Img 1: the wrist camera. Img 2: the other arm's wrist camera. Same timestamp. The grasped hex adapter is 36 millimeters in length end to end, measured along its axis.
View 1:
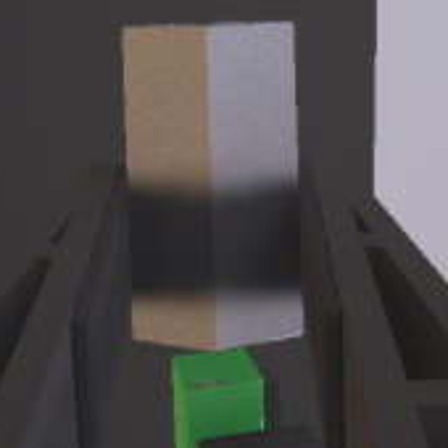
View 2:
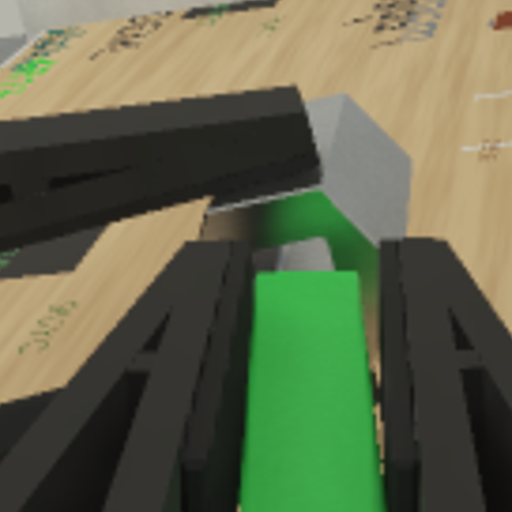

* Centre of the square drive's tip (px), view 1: (215, 367)
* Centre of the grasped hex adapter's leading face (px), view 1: (218, 323)
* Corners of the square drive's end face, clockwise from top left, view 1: (171, 357), (243, 347), (262, 379), (185, 390)
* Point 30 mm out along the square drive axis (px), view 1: (206, 129)
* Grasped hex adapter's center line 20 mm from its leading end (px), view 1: (213, 158)
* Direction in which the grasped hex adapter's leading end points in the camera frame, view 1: [0.03, 1.00, 0.01]
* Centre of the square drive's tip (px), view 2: (307, 320)
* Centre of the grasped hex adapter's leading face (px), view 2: (288, 294)
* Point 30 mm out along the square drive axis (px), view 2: (305, 222)
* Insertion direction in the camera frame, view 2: [0.02, 0.20, -0.98]
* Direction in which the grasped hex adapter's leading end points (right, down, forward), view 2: [-0.08, 0.22, -0.97]
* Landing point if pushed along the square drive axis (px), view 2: (288, 318)
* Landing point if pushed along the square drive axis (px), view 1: (220, 373)
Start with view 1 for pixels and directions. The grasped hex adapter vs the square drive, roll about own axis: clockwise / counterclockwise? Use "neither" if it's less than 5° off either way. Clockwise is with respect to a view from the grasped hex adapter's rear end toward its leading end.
Clockwise
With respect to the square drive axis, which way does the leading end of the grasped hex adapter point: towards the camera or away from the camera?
Towards
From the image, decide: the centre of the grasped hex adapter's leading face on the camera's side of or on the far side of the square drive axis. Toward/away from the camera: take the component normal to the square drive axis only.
Camera's side
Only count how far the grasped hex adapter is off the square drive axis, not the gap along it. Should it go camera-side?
No.
